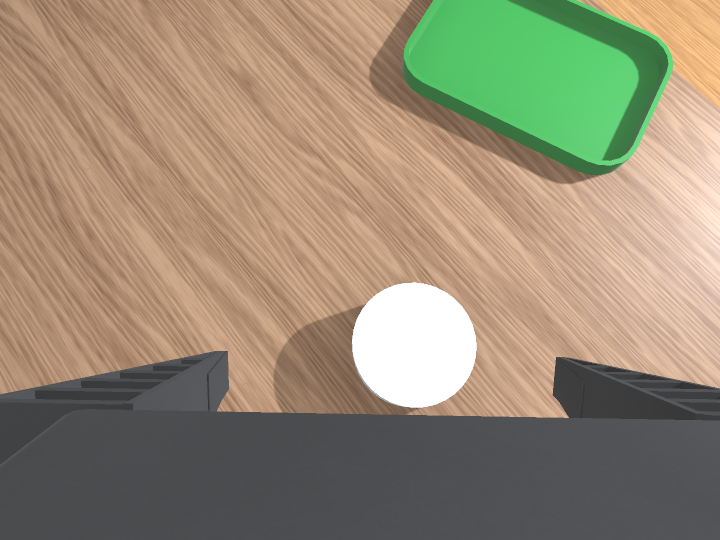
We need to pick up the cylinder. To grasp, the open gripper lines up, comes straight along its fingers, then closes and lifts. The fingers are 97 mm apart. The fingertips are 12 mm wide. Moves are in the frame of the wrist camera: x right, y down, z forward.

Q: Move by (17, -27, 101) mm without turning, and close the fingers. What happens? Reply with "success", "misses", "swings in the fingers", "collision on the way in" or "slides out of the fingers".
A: misses
